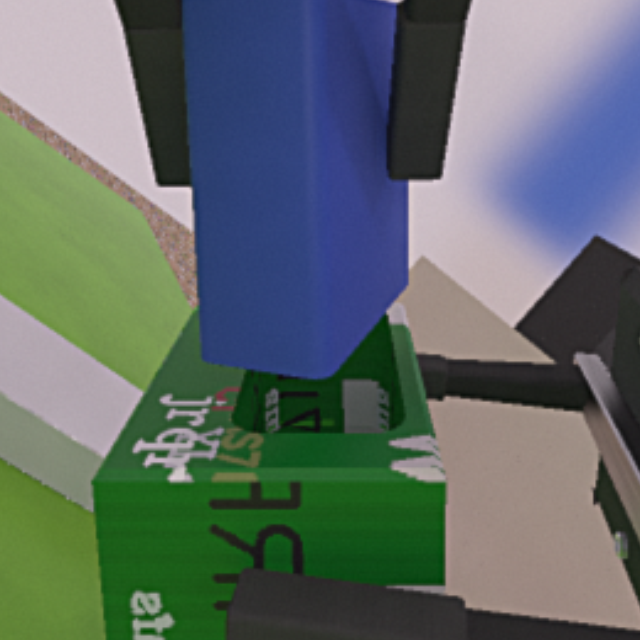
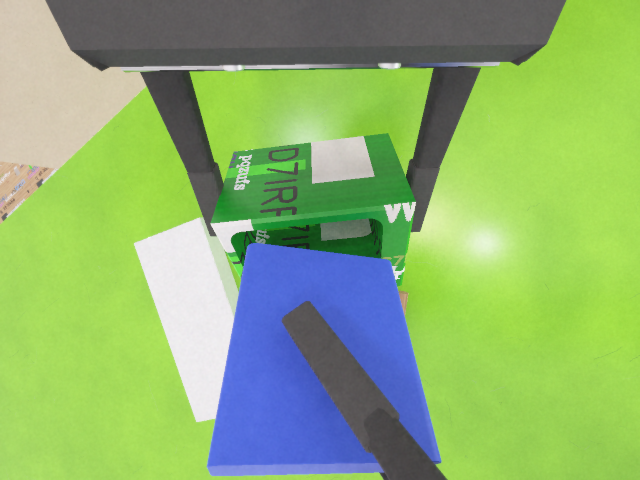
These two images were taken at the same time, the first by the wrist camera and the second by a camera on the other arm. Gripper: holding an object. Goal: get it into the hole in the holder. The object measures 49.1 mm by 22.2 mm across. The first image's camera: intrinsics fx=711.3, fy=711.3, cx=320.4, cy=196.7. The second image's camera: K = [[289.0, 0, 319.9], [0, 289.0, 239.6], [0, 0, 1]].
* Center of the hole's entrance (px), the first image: [322, 358]
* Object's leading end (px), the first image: [318, 315]
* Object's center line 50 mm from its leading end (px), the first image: [311, 32]
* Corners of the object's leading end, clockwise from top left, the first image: [193, 361], [312, 272], [411, 281], [327, 382]
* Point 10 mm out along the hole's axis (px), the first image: [321, 307]
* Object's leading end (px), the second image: [316, 271]
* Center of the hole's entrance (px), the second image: [309, 251]
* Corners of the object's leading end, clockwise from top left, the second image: [247, 241], [393, 260], [371, 294], [244, 281]
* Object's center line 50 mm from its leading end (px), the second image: [322, 441]
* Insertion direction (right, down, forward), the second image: [-0.03, -0.73, 0.68]
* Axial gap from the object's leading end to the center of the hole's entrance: 9.3 mm
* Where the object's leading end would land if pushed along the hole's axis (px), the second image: [316, 251]
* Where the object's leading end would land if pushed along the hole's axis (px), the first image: [319, 364]
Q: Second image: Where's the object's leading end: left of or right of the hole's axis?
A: Right
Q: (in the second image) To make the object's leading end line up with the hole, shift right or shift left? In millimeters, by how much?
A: Left, 2.6 mm
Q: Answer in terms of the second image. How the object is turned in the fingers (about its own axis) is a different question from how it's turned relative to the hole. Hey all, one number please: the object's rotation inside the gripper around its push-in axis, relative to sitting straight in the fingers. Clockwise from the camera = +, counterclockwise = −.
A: 23°
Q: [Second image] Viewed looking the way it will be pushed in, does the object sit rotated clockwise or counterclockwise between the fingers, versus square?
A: clockwise
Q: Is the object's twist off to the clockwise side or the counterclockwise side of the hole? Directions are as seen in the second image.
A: clockwise
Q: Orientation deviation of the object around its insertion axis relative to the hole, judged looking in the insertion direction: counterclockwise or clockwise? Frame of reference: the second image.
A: clockwise
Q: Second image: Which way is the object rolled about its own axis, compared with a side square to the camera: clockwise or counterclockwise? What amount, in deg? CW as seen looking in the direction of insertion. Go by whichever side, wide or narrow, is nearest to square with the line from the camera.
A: Clockwise, 14°
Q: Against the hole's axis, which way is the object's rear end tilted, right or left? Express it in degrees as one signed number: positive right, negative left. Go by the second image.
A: 0
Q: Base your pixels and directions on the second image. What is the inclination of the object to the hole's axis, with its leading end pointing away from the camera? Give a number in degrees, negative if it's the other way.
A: 0
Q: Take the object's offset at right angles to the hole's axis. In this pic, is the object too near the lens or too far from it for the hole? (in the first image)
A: Too near
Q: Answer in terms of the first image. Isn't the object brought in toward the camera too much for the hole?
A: Yes
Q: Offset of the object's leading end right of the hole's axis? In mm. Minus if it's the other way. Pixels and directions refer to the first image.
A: -0.6
